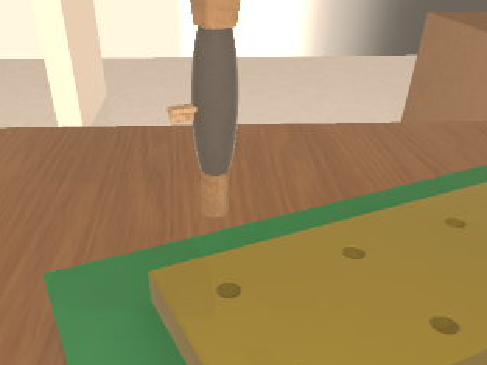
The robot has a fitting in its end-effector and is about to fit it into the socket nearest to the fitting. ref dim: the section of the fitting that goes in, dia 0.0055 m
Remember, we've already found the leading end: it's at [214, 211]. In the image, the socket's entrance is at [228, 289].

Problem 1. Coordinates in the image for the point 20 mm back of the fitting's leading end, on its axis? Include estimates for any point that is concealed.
[214, 111]
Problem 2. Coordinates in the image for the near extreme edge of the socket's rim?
[228, 297]
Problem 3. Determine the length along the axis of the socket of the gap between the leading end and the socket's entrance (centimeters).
2.31
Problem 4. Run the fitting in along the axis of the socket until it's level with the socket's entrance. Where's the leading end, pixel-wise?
[215, 297]
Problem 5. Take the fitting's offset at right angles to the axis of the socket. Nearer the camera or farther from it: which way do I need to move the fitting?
Farther from it.
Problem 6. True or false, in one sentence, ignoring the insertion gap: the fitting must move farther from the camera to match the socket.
True, it must move farther from the camera.
